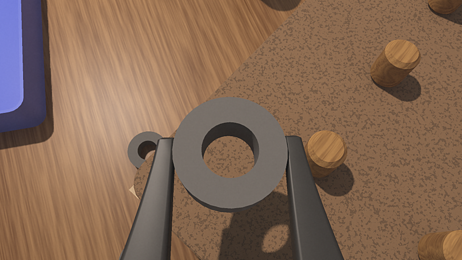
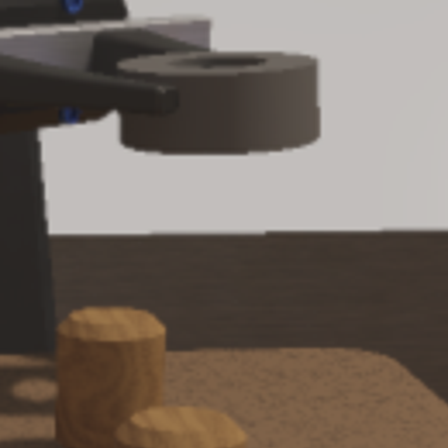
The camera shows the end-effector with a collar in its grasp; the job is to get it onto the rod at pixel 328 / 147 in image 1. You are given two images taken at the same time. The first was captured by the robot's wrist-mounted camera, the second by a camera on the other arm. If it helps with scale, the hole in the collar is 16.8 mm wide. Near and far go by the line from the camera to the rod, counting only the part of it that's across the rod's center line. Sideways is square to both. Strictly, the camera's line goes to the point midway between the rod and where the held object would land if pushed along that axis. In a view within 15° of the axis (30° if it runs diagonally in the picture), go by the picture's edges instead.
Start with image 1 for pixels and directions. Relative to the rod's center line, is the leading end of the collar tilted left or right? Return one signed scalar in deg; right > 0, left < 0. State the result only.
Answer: -3
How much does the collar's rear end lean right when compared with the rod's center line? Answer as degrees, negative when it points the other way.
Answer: 3
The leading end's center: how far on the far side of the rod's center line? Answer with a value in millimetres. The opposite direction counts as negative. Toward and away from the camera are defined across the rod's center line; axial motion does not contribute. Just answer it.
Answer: -30.0
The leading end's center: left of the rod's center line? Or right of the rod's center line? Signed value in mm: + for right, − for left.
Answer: -29.6
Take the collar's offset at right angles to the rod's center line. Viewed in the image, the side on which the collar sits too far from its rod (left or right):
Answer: Left
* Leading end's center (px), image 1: x=228, y=160
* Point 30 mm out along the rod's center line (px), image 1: x=355, y=117
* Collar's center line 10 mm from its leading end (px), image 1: x=230, y=152
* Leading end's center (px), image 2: x=219, y=140
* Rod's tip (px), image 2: x=111, y=316
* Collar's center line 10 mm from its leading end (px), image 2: x=218, y=80
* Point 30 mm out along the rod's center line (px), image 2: x=114, y=118
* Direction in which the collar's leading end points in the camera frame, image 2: [0.02, 0.98, 0.19]
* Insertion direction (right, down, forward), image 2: [-0.03, 0.98, 0.17]
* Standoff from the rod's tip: 22.0 mm
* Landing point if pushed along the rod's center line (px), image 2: x=216, y=269
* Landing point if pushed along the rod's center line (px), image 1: x=229, y=175
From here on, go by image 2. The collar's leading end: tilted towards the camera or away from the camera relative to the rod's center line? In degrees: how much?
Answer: 1° away
